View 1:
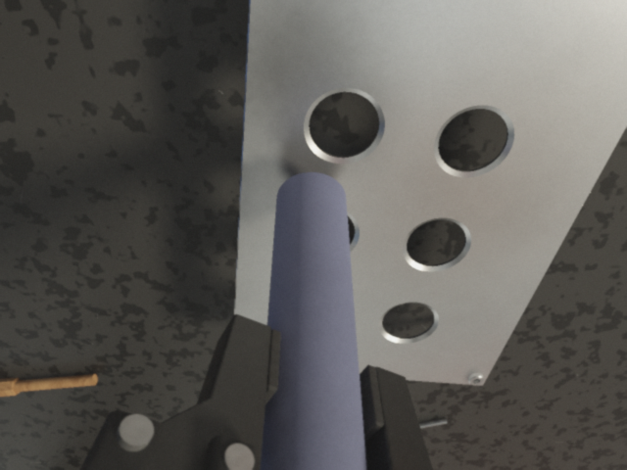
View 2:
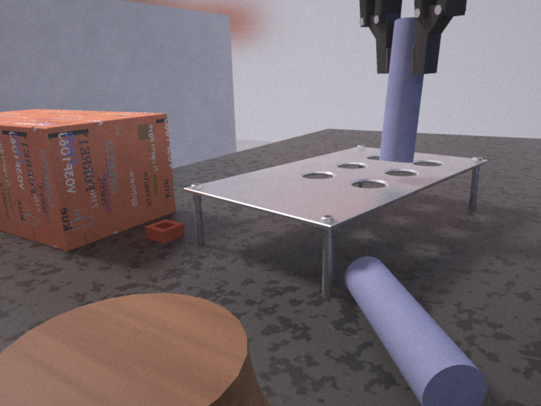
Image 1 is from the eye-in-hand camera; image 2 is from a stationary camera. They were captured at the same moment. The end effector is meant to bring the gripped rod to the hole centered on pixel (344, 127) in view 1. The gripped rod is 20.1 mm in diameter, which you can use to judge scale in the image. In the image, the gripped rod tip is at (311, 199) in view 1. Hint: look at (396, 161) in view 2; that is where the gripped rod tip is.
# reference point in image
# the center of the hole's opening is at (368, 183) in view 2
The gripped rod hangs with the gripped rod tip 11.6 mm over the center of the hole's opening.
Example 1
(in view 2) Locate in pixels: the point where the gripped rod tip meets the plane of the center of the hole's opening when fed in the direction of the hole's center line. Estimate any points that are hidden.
(395, 179)
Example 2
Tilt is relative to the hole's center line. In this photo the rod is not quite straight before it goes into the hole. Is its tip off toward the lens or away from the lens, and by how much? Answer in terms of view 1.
Toward the lens, 9°
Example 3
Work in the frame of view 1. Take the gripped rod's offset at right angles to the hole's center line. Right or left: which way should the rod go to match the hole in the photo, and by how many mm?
Right, 11.1 mm
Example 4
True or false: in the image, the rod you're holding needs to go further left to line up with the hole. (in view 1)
False
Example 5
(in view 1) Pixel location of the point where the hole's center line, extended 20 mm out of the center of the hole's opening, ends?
(349, 160)
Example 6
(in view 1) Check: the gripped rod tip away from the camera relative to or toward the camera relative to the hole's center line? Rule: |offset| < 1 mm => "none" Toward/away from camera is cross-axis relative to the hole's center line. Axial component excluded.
away
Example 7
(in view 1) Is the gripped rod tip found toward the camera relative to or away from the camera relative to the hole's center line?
away
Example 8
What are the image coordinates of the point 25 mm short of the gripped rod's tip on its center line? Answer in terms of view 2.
(400, 119)
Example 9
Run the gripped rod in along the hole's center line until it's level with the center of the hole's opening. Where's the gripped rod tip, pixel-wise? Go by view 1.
(311, 179)
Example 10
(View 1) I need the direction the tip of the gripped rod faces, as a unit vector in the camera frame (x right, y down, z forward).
[0.00, -0.72, 0.70]
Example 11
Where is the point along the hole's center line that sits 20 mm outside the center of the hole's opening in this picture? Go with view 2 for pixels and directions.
(369, 150)
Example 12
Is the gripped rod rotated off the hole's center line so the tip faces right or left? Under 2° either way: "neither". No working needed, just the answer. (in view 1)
neither
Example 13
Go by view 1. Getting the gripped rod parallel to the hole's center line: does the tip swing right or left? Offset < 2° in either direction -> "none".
none
